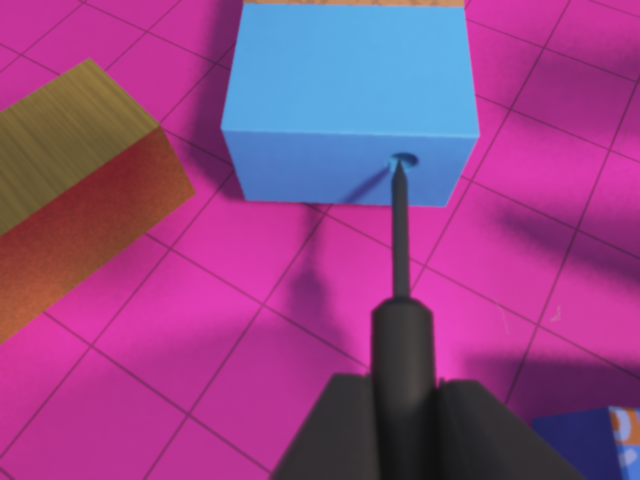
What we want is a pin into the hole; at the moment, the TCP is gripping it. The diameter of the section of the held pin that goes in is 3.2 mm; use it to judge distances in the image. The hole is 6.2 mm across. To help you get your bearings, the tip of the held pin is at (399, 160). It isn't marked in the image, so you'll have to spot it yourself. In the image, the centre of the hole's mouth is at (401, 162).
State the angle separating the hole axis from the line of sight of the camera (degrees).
55.1 degrees
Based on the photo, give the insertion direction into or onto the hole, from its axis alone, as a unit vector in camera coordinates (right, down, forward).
[0.05, -0.90, 0.42]
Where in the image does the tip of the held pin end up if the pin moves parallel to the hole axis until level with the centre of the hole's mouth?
(399, 160)
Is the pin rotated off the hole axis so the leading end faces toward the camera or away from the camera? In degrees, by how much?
Away, 0.3 degrees
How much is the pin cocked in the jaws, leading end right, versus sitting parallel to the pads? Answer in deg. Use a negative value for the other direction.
+0.5
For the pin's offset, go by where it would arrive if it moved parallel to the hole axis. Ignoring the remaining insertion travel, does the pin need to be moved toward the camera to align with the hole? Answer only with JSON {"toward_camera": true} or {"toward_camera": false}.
{"toward_camera": false}
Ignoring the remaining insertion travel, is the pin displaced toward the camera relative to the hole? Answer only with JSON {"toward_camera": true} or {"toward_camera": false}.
{"toward_camera": true}
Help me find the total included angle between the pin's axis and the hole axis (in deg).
0.6 degrees
